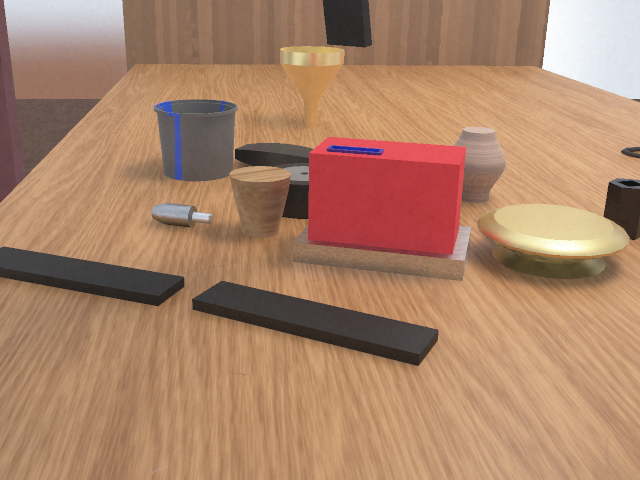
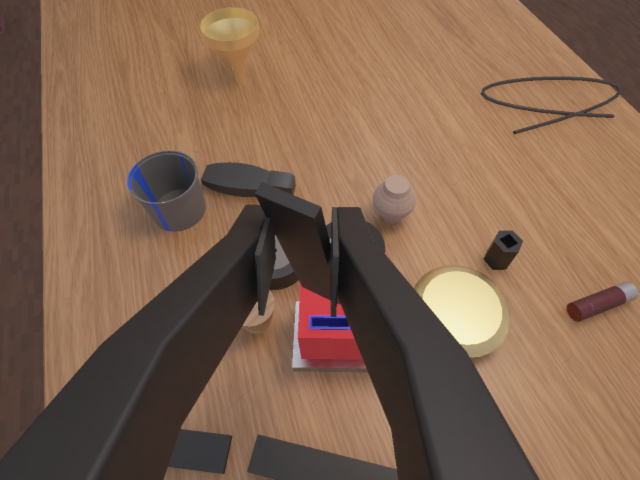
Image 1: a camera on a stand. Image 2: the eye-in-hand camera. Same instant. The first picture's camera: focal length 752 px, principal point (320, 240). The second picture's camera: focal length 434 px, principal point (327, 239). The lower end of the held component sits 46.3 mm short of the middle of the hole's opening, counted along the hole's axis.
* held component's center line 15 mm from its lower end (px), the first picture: (346, 9)
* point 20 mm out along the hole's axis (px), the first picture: (357, 105)
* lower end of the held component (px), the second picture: (322, 292)
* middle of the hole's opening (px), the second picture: (330, 322)
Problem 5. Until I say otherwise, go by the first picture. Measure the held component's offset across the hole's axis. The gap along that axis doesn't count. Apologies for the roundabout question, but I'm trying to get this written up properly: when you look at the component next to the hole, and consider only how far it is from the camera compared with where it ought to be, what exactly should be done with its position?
Move it farther from the camera
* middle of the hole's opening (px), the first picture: (355, 148)
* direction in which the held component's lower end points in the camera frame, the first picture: [0.11, 0.89, 0.45]
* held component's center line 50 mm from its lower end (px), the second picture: (308, 255)
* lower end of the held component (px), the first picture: (349, 44)
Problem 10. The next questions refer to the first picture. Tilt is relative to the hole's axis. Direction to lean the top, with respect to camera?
Away from the camera.
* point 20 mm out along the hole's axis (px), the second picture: (330, 309)
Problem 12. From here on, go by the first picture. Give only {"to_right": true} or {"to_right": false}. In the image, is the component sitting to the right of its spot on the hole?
{"to_right": false}
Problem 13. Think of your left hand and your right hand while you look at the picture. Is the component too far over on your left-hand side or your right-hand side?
It's too far over on the left-hand side.
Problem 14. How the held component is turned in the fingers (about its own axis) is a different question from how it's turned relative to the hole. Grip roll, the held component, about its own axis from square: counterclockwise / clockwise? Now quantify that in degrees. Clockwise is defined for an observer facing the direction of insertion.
clockwise, 27°
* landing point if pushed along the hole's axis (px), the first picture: (346, 149)
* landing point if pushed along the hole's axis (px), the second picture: (323, 325)
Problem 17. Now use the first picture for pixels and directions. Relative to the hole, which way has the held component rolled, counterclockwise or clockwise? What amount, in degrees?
clockwise, 27°
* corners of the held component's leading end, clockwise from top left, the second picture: (306, 279), (343, 296), (339, 305), (302, 287)
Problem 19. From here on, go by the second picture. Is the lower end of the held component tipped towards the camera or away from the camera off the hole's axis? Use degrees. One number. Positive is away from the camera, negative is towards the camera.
8
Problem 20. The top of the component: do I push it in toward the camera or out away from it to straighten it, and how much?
Out away from the camera, 8 degrees
